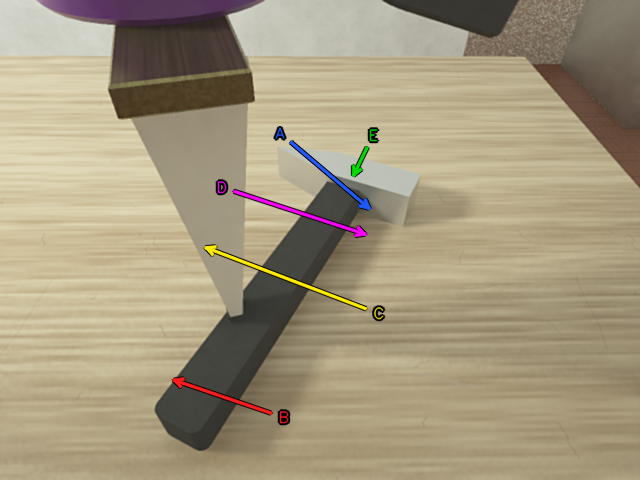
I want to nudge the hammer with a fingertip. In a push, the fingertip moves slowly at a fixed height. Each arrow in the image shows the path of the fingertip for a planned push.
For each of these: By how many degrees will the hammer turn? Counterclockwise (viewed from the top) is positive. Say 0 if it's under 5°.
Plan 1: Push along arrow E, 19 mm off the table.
0
